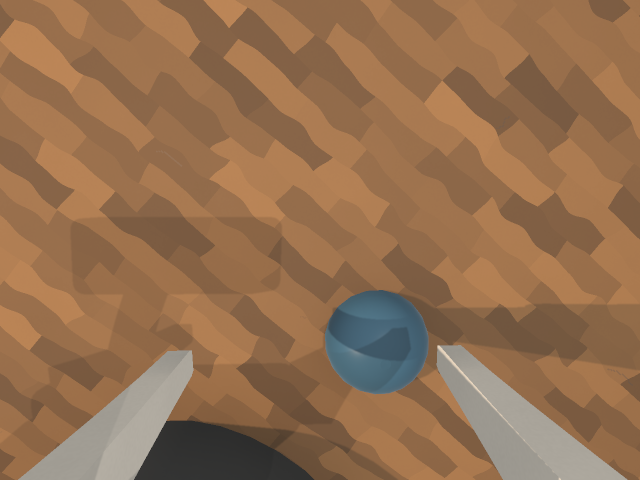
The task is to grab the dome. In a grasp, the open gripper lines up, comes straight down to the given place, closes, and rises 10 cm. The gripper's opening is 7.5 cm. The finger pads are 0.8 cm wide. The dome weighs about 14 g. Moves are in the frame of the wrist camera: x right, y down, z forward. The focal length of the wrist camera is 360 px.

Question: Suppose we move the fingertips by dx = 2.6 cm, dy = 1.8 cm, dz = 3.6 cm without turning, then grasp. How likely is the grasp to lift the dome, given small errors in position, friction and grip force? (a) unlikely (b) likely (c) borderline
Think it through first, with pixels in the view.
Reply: Open fingertips: (287, 375) and (471, 372)
Their height above the table: 1.3 cm
Way in: clear.
The fingers overlap it by 0.9 cm from their tips.
They meet a corner or a slope.
That's too steep for friction to hold.
Answer: a

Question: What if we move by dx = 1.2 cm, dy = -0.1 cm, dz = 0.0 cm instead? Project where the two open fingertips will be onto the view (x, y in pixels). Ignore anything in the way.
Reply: (231, 357) and (474, 352)

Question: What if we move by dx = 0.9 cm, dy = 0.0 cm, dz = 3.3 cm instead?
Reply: (245, 332) and (433, 329)
